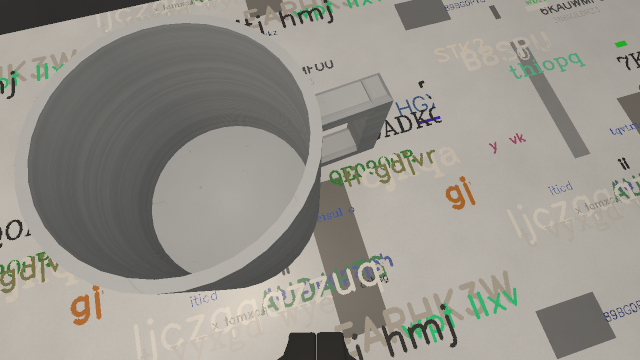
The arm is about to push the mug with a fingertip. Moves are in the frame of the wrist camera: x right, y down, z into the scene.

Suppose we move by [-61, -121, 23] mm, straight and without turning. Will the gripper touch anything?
Yes
